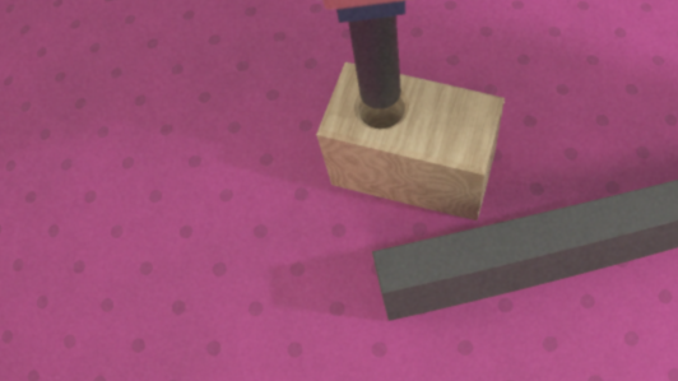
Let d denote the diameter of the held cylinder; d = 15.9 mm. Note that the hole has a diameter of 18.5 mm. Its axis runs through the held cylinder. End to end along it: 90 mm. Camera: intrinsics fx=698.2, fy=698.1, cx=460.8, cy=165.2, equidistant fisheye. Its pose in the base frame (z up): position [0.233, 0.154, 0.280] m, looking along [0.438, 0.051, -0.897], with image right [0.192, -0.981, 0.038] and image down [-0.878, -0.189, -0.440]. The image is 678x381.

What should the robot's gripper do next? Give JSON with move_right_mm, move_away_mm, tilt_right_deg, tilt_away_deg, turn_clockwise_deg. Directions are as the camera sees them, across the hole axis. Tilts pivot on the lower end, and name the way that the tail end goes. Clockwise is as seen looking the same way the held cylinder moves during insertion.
{"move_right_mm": -0.2, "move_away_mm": 0.1, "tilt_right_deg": 0, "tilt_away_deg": 0, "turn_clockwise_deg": 0}
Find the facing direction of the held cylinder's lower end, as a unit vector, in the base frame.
[0.00, 0.00, -1.00]
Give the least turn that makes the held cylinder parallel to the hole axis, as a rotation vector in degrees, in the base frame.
[0, 0, 0]
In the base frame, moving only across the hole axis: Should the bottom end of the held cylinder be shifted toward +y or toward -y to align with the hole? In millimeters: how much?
0 mm
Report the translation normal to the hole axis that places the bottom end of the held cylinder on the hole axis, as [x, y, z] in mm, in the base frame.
[0.0, 0.3, 0.0]
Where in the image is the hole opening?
(381, 106)
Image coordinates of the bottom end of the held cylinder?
(380, 94)
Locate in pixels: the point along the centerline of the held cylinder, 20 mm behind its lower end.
(377, 64)
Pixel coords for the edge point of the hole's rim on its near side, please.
(383, 126)
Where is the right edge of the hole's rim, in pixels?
(404, 103)
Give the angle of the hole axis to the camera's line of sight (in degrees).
31
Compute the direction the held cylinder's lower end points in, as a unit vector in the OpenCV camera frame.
[-0.04, 0.44, 0.90]
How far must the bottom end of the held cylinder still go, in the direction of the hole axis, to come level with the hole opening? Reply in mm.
9 mm
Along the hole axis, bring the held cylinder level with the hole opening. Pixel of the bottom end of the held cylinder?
(382, 106)
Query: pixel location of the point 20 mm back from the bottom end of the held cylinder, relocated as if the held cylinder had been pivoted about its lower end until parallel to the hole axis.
(377, 64)
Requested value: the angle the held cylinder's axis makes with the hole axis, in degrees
0
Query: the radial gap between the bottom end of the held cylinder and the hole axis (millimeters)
0
